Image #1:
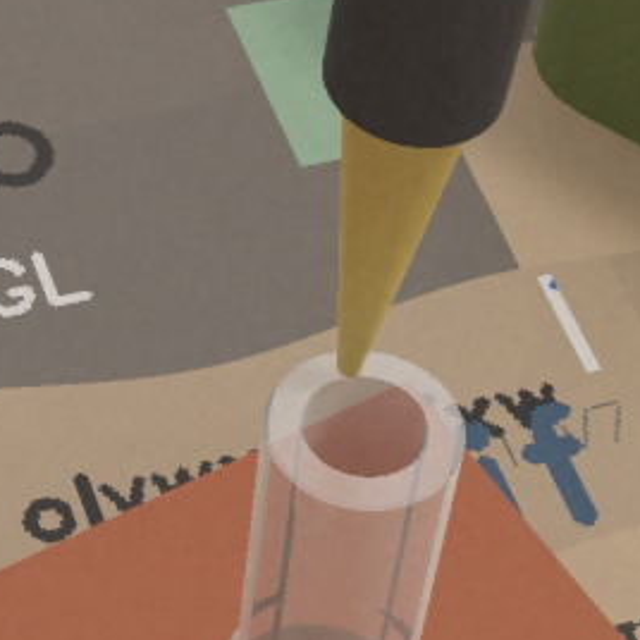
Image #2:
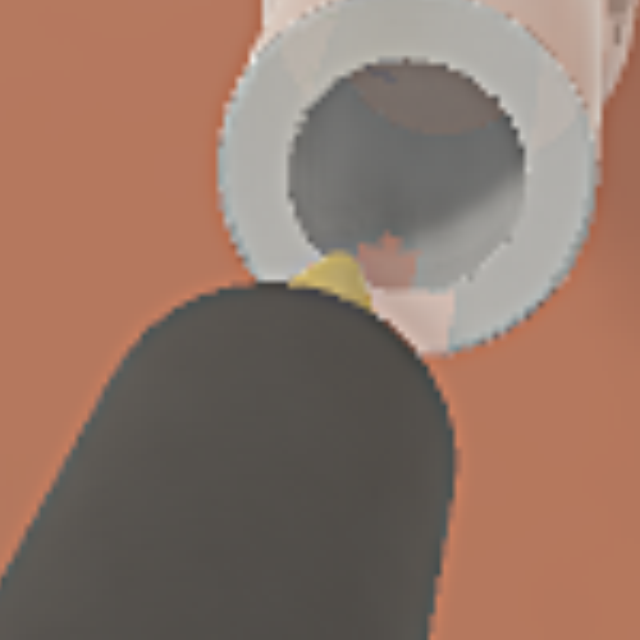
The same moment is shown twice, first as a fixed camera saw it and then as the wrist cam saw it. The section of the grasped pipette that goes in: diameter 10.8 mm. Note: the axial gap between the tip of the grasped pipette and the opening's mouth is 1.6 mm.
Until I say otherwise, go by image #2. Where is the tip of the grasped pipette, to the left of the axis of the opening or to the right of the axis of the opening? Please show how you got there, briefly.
Tip at (339, 274), opening at (407, 176)
Gap along the axis ≈ 1.6 mm
Pushed straight in, it lands at (341, 266)
Its miss has a component of 67.4 px left
Scale that way ≈ 21.12 px/mm
Offset = 67.4 / 21.12 = 3.2 mm
Answer: left
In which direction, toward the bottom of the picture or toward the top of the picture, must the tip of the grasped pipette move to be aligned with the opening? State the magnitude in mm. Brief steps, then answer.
Tip at (339, 274), opening at (407, 176)
Gap along the axis ≈ 1.6 mm
Pushed straight in, it lands at (341, 266)
Its miss has a component of 89.4 px toward the bottom of the picture
Scale that way ≈ 20.56 px/mm
Offset = 89.4 / 20.56 = 4.3 mm
Answer: 4.3 mm up
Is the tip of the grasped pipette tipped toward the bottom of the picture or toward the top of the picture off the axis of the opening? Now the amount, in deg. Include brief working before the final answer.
Tip at (339, 274)
50 mm back along its center line: (238, 565)
If it were straight, that would be at (241, 629)
The difference has a component of 63.9 px toward the top of the picture
At about 26.64 px/mm, that's 63.9 / 26.64 = 2.4 mm
Its tail end leans asin(2.4 / 50) = 3° that way, so its tip points toward the bottom of the picture
Answer: 3° down
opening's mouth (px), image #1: (364, 426)
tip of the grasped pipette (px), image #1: (348, 367)
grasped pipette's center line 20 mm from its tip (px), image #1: (383, 214)
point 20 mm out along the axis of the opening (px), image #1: (391, 270)
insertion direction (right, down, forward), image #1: [-0.08, 0.52, 0.85]
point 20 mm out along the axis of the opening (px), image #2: (381, 284)
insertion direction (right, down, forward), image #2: [0.00, -0.31, 0.95]
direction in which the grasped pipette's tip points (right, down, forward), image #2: [0.00, -0.26, 0.97]
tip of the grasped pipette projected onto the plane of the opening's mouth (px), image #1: (347, 379)
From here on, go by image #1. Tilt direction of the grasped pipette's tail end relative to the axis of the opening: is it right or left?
right
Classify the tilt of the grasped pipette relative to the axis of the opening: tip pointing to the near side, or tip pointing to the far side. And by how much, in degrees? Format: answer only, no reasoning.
1° to the far side
